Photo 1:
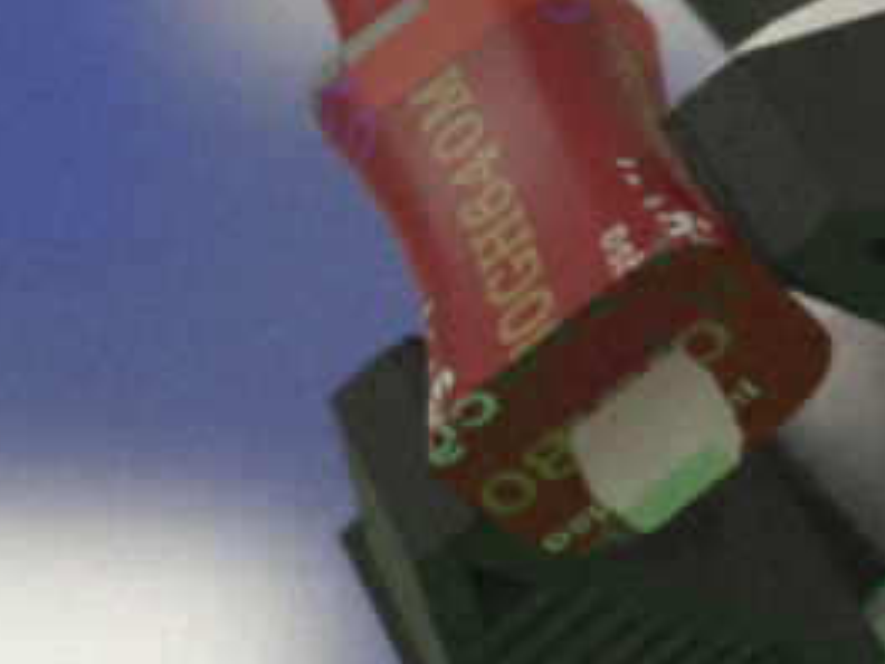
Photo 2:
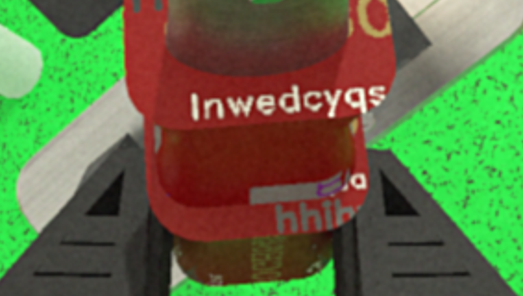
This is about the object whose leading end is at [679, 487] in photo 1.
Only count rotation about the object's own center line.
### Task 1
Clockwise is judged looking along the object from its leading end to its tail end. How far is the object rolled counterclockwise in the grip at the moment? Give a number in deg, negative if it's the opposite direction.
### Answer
-5
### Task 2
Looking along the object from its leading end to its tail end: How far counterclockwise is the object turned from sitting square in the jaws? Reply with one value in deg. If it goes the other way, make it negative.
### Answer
-5
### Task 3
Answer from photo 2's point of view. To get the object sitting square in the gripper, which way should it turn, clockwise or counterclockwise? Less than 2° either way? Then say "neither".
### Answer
Clockwise
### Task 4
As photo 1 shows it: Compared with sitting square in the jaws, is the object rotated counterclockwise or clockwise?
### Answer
Clockwise
